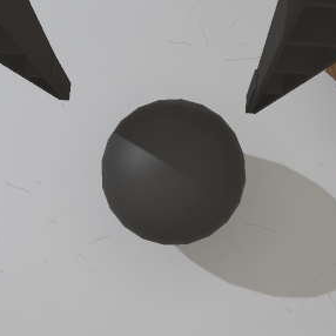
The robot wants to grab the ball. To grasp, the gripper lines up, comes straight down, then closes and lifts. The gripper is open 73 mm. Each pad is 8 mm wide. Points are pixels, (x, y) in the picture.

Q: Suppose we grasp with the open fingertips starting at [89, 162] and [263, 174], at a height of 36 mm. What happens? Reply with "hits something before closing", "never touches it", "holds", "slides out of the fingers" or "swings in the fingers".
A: holds
